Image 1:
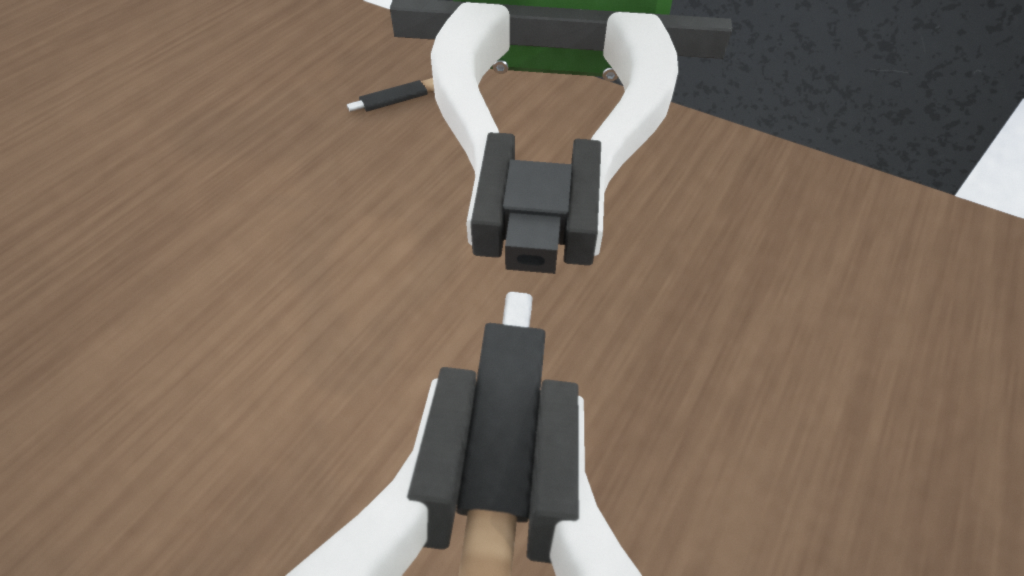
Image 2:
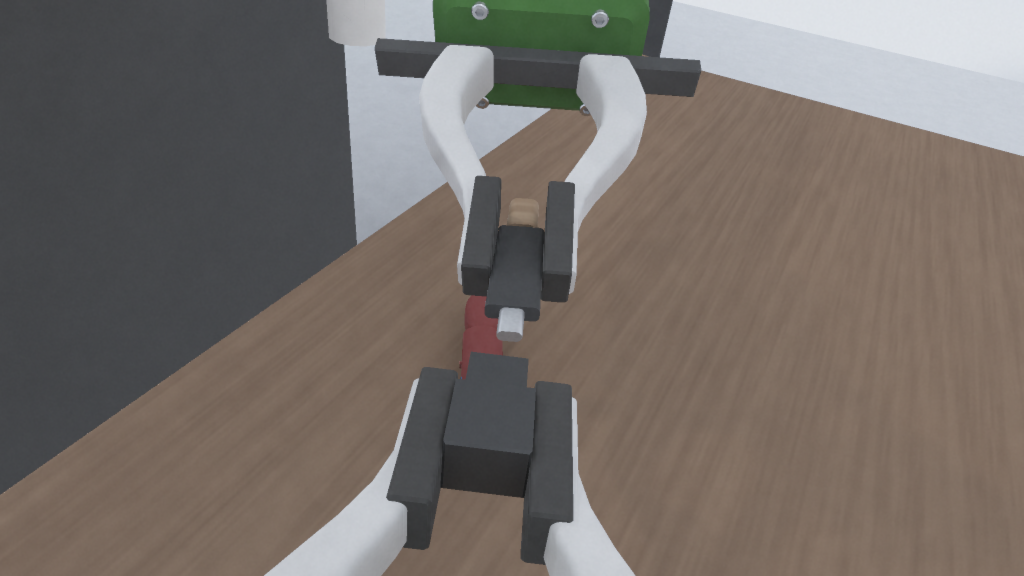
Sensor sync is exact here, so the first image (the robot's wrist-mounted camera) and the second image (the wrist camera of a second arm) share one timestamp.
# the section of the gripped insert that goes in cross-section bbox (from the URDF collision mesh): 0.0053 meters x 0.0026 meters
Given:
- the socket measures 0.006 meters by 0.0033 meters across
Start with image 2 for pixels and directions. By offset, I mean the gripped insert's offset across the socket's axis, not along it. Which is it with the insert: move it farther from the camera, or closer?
Move it farther from the camera, 1 mm.
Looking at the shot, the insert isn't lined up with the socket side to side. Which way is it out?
Right
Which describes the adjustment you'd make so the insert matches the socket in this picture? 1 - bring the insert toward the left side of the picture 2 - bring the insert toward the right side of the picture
1
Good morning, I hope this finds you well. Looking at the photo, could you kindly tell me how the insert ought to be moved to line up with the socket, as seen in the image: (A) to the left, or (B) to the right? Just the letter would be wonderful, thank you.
A
